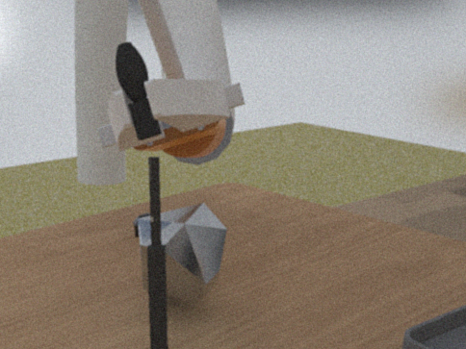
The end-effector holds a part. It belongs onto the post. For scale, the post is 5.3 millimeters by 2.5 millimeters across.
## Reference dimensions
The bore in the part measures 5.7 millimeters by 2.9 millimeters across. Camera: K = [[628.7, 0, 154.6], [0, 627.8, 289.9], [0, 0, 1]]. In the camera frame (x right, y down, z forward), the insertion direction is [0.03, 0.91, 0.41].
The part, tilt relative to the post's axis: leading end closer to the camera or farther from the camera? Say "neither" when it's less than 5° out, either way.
Closer

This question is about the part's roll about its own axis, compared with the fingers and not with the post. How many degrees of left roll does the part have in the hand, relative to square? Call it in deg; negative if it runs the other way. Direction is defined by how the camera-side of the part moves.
0.0

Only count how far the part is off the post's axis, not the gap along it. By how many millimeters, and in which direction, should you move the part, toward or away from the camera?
8.6 mm toward the camera

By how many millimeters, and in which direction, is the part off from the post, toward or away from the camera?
8.6 mm away from the camera

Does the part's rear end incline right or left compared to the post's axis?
Left

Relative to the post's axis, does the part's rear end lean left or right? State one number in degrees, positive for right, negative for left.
-14.3

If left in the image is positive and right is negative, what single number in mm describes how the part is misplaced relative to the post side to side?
+1.6 mm
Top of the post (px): (153, 157)
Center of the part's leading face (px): (150, 137)
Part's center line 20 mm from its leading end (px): (138, 97)
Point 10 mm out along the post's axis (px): (153, 136)
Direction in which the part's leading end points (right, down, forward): [0.28, 0.95, 0.15]
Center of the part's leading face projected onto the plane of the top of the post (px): (150, 153)
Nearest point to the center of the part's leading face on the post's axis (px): (153, 140)
